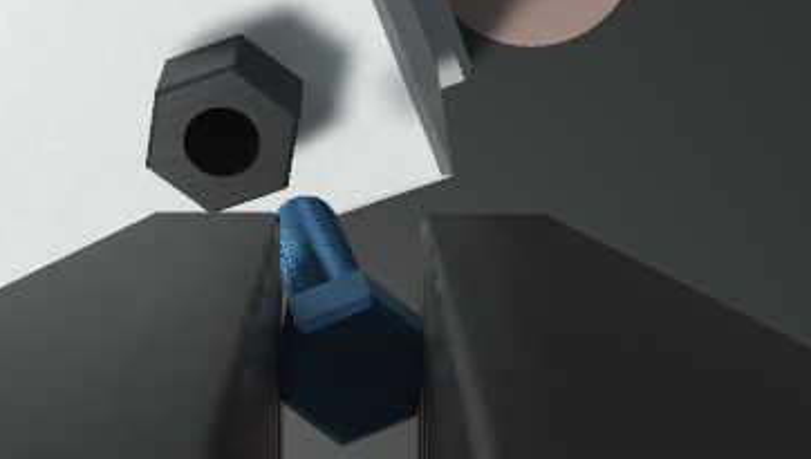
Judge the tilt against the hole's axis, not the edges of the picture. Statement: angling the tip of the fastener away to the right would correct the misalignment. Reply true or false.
true

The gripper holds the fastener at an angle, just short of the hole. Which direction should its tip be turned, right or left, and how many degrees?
Right, 7 degrees

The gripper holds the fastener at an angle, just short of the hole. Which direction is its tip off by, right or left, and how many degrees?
Left, 7 degrees

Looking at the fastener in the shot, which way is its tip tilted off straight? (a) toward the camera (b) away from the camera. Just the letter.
b

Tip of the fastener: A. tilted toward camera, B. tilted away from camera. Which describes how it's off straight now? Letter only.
B

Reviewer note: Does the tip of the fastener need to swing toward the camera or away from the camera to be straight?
The tip needs to swing 12° toward the camera.

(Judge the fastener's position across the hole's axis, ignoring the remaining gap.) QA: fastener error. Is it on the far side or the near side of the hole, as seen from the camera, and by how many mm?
Far side, 3 mm

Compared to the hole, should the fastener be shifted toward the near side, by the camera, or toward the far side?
Toward the near side, 3 mm.

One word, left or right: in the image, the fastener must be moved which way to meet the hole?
left
